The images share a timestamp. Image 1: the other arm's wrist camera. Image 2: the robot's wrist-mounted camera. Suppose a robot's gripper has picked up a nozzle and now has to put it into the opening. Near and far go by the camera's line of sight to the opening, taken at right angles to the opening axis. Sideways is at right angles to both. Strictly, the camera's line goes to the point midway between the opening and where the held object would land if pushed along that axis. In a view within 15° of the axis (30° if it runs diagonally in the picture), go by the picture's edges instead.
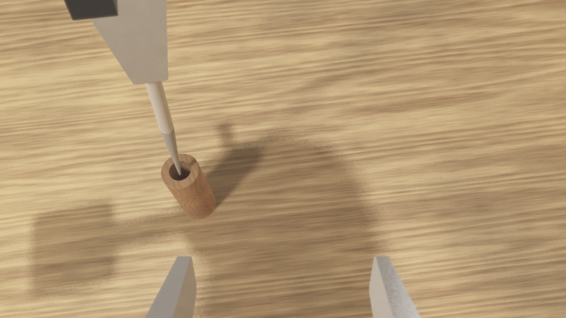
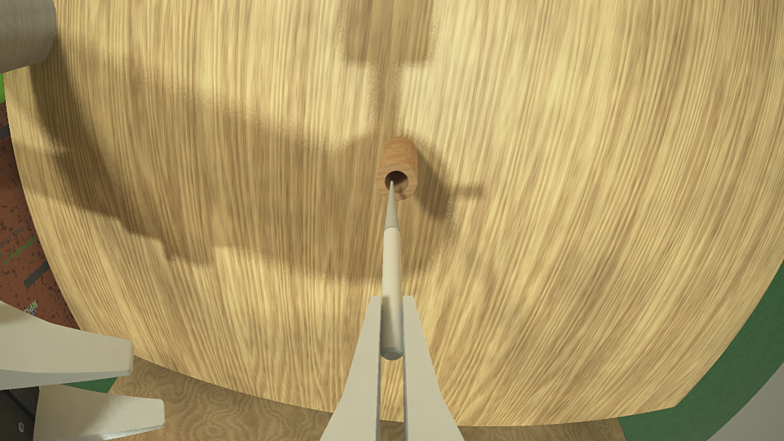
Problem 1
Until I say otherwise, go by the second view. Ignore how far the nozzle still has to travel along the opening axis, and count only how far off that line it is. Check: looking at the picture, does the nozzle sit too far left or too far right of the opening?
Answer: Too far left

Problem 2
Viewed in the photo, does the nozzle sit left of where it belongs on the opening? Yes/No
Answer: Yes

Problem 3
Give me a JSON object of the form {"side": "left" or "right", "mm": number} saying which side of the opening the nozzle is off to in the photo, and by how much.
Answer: {"side": "left", "mm": 2.4}

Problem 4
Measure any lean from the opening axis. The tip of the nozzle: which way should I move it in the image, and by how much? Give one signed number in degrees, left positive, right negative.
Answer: -4°

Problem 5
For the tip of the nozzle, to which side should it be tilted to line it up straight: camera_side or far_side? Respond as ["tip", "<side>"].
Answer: ["tip", "far_side"]

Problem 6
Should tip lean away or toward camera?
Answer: away

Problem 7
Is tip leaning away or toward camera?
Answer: toward
